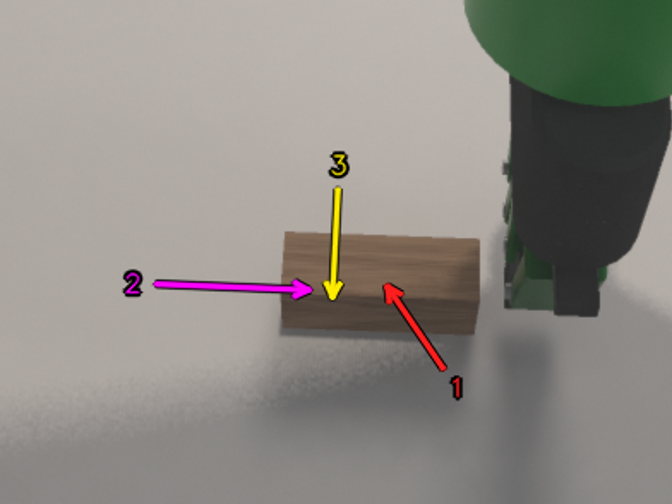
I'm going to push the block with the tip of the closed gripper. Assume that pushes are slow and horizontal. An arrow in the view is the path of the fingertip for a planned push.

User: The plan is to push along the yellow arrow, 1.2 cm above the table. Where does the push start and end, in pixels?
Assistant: From (337, 189) to (332, 296)

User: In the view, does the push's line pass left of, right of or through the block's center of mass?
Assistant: Left of it

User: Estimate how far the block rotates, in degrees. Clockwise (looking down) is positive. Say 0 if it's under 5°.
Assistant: -43
